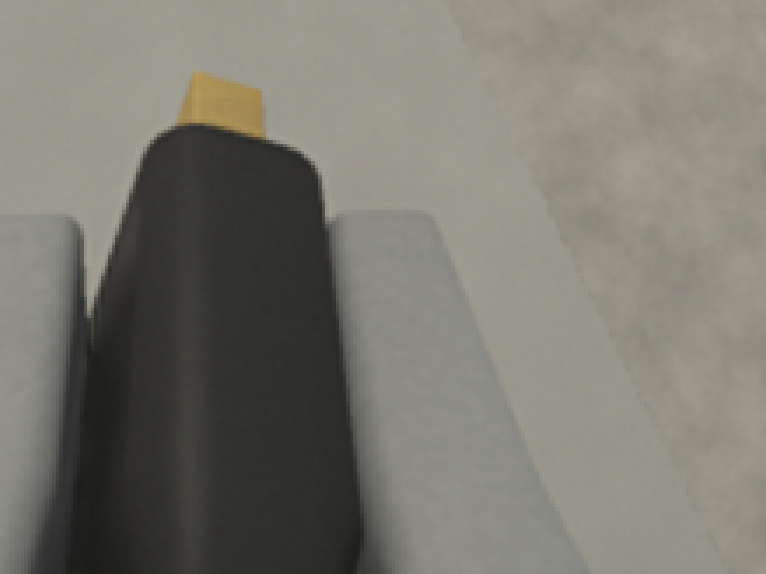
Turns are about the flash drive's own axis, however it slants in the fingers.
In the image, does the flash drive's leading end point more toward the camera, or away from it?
Away
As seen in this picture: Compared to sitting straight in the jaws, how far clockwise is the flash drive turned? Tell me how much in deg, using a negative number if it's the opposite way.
+18
